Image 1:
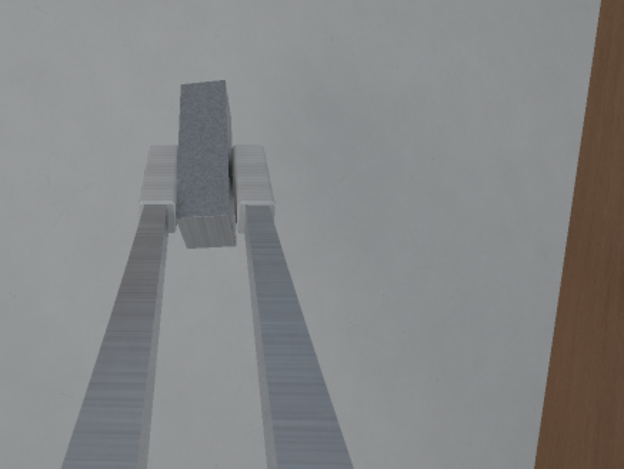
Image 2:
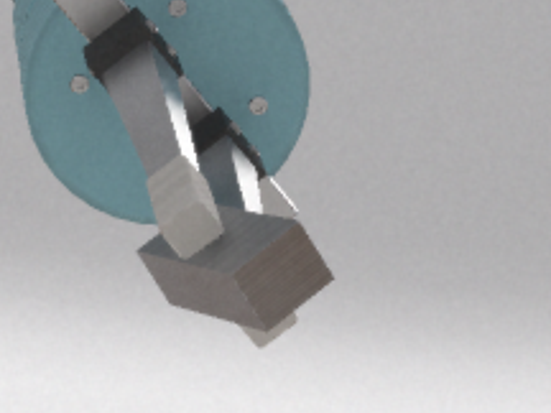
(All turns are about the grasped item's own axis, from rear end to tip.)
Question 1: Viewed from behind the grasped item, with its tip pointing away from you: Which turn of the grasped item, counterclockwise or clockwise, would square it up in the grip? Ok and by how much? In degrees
8° clockwise
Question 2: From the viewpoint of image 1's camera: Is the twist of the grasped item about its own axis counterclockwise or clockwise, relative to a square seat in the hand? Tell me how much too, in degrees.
8° counterclockwise
